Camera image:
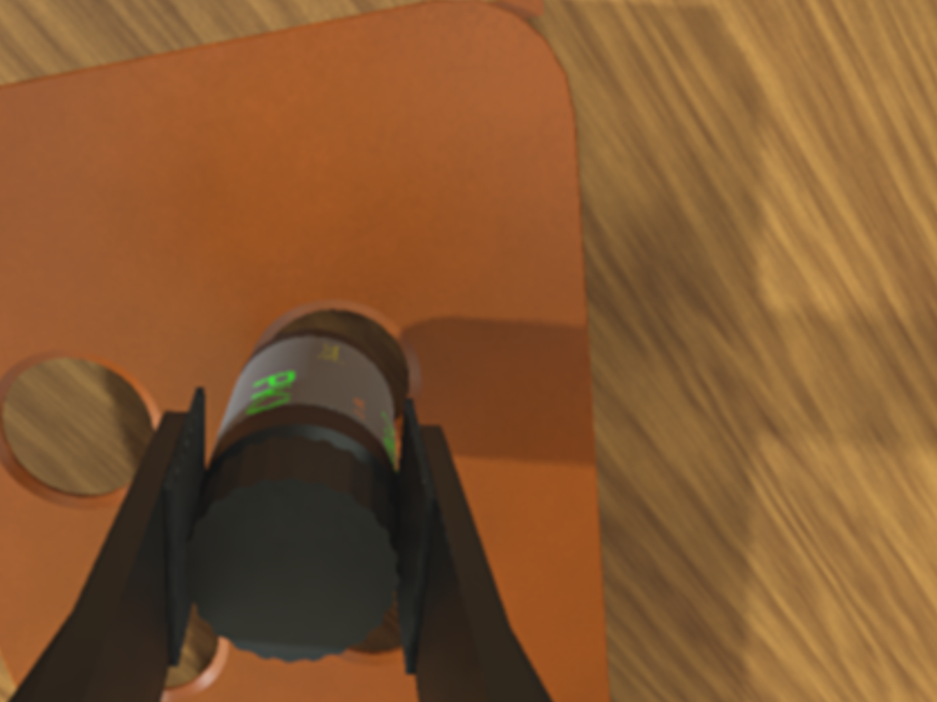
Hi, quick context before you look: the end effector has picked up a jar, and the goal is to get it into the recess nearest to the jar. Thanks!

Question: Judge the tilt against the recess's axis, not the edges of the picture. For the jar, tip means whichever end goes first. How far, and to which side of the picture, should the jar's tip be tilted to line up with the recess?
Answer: 2° to the left
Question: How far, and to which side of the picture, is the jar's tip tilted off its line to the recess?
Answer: 2° to the right
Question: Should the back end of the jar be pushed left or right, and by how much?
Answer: Right, 2°
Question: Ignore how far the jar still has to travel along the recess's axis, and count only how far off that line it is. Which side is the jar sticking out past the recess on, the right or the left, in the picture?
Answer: left
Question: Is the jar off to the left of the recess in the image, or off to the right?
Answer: It's off to the left.
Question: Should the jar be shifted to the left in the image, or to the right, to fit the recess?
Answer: It should be shifted to the right.
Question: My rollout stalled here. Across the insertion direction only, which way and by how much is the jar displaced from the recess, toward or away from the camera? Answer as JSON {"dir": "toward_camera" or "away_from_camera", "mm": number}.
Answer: {"dir": "toward_camera", "mm": 1.5}
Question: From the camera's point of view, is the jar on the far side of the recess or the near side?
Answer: The near side
